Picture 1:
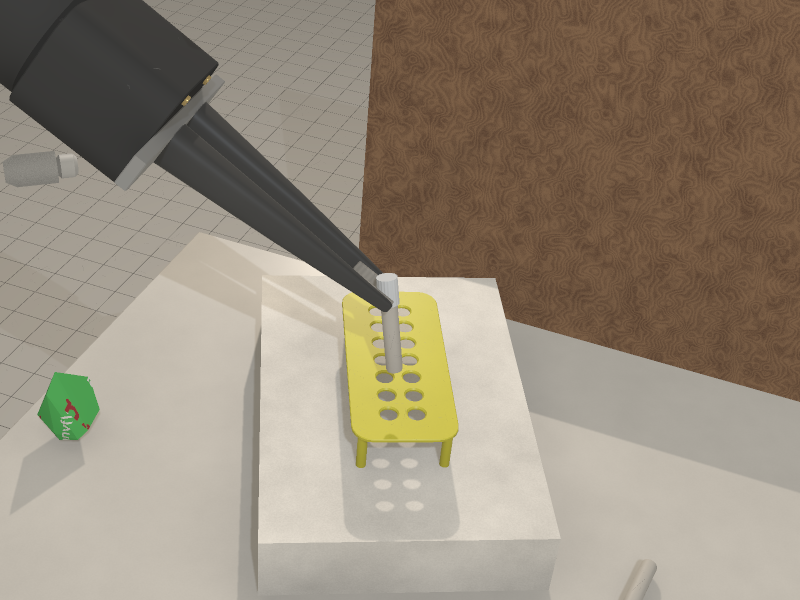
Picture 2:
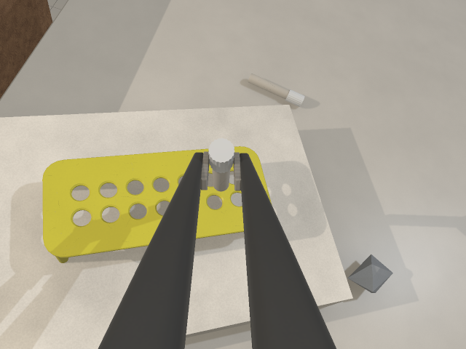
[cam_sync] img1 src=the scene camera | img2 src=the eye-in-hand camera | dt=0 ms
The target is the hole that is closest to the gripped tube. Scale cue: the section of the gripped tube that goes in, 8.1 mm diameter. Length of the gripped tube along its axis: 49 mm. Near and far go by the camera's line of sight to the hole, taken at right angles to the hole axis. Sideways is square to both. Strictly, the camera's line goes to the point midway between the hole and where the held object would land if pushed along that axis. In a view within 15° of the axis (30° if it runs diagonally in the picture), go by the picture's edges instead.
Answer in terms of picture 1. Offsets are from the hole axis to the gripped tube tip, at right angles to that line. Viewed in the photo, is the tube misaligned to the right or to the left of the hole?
Right
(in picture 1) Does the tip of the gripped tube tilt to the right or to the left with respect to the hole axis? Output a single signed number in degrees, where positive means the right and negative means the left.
9
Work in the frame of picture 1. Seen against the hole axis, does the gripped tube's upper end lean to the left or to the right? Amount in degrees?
left, 9°
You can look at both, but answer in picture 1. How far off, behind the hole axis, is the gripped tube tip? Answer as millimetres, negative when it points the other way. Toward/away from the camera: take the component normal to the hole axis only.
-0.2
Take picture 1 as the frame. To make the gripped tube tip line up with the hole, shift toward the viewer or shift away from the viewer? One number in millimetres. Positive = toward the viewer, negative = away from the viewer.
-0.2
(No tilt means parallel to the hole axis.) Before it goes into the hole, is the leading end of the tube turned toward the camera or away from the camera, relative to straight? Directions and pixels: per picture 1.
toward
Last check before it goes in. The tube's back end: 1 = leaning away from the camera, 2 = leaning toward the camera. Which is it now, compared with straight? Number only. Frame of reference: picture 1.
1
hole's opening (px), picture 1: (386, 394)
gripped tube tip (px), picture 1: (394, 369)
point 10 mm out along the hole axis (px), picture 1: (388, 379)
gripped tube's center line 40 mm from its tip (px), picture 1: (388, 295)
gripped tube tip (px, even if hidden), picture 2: (221, 184)
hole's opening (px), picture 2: (215, 201)
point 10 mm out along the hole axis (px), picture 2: (218, 194)
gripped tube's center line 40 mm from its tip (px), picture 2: (221, 158)
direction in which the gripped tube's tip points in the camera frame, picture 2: [-0.03, 0.29, 0.96]
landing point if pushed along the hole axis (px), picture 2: (215, 197)
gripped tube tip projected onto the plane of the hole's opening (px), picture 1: (392, 395)
